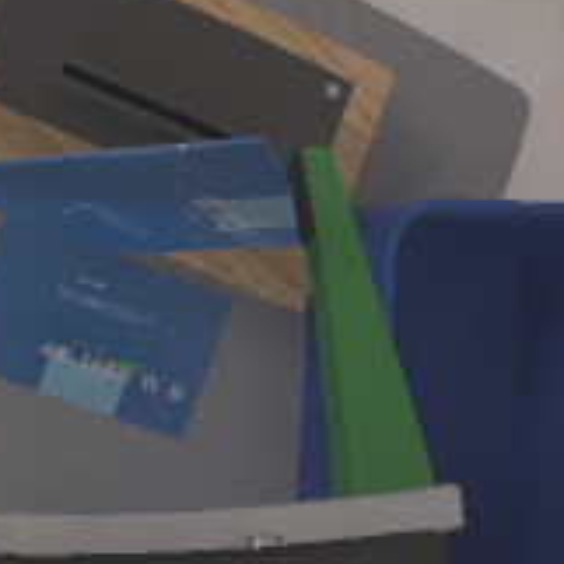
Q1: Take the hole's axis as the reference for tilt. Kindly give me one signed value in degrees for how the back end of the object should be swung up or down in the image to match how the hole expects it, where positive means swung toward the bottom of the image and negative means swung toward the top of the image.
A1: +9°

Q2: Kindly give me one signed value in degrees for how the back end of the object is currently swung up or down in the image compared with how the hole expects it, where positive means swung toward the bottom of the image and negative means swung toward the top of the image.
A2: -9°

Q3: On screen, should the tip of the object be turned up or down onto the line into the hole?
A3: up

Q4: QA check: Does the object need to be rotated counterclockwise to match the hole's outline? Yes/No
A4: No

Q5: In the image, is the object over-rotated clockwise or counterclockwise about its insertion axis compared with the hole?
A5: counterclockwise

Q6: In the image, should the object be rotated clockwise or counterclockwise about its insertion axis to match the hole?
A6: clockwise

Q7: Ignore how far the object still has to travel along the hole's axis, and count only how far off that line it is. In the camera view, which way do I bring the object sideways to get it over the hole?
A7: To the left

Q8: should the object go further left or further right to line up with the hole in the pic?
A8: further left

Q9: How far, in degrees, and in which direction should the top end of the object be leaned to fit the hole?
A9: 24° to the right

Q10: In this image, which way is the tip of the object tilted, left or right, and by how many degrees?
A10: Right, 24 degrees

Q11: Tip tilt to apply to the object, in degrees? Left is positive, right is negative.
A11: +24°

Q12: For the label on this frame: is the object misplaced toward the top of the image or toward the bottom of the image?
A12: Bottom

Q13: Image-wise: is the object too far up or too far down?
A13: Too far down
